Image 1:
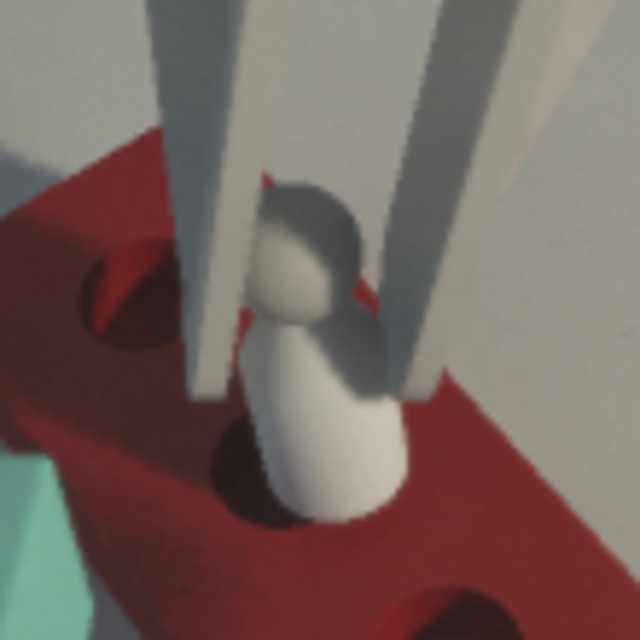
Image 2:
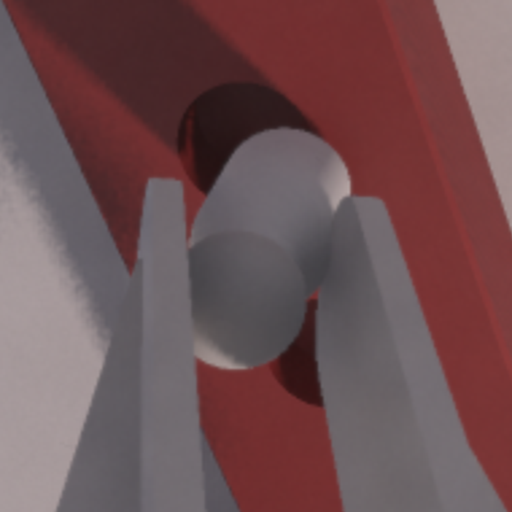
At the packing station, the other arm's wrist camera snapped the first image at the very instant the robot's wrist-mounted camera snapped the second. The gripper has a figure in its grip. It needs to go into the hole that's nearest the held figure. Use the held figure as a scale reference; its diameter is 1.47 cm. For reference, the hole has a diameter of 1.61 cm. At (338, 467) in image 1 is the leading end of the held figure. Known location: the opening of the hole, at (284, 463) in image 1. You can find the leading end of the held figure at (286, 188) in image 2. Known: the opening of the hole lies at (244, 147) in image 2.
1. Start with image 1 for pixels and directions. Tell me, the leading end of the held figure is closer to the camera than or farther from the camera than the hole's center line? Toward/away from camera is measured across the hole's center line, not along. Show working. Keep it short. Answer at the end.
Image 1: leading end at (338, 467), hole at (284, 463)
Image 2: leading end at (286, 188), hole at (244, 147)
Let g be the gap along the axis, d the offset away from image 1's camera, and s the offset to the right in image 1
s ≈ 5.3 mm
In image 1 it looks -1.9 mm out along the axis: 0.55 g + 0.84 d - 0.02 s = -1.9
In image 2 it looks 2.2 mm out along the axis: 0.45 g - 0.82 d - 0.36 s = 2.2
Solving: g = 2.4 mm, d = -3.7 mm
Answer: Closer
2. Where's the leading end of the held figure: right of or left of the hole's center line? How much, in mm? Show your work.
Leading end at (338, 467), hole at (284, 463)
Gap along the axis ≈ 2.4 mm
Pushed straight in, it lands at (341, 479)
Its miss has a component of 50.3 px right
Scale that way ≈ 9.46 px/mm
Offset = 50.3 / 9.46 = 5.3 mm
Answer: Right, 5.3 mm
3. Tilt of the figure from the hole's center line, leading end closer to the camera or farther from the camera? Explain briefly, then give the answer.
Leading end at (338, 467)
30 mm back along its center line: (295, 267)
If it were straight, that would be at (297, 295)
The difference has a component of 28.6 px farther from the camera
At about 8.53 px/mm, that's 28.6 / 8.53 = 3.4 mm
Its back end leans asin(3.4 / 30) = 7° that way, so its leading end points closer to the camera
Answer: Closer
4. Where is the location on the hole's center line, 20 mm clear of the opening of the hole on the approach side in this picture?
(254, 355)
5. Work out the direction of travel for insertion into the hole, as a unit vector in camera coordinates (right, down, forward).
[0.02, 0.55, 0.84]
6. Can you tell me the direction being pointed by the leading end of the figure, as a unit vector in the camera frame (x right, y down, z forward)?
[0.03, 0.64, 0.77]
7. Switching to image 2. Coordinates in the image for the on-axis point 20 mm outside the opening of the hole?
(207, 225)
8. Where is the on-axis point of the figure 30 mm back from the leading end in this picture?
(240, 291)
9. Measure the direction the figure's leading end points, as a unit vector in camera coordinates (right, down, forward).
[0.26, -0.41, 0.87]
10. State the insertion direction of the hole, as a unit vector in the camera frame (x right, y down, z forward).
[0.27, -0.51, 0.82]
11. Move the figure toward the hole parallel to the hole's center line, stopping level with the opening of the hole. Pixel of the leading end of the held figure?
(290, 180)
